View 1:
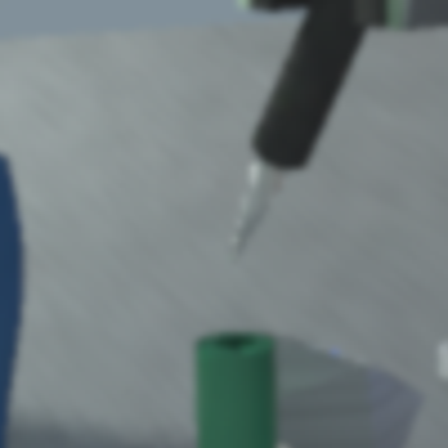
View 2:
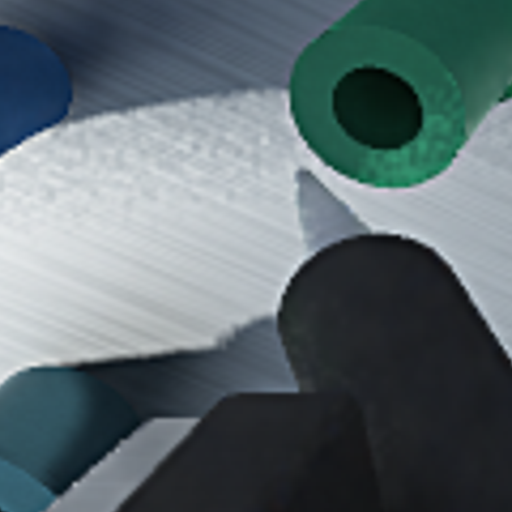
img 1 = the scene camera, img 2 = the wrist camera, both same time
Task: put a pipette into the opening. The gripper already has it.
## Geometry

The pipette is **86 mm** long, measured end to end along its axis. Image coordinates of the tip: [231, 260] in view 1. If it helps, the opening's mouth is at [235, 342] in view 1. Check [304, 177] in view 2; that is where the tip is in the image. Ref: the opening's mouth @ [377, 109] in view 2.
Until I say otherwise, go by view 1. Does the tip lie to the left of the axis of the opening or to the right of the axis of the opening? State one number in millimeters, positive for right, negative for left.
-0.3

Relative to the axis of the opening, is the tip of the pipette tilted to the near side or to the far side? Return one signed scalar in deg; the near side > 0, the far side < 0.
-22

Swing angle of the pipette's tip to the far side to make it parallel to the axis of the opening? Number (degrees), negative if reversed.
-22

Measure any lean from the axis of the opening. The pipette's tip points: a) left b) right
a

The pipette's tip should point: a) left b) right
b
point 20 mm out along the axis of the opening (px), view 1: [233, 248]
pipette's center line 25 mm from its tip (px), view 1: [273, 166]
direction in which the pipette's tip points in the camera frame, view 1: [-0.34, 0.75, 0.57]
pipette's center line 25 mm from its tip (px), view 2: [362, 292]
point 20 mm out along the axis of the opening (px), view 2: [300, 191]
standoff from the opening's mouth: 17.3 mm
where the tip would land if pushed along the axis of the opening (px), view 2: [370, 107]
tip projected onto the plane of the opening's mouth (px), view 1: [233, 341]

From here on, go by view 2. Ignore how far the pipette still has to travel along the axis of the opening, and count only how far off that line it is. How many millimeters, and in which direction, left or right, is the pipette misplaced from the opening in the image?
0.6 mm, left
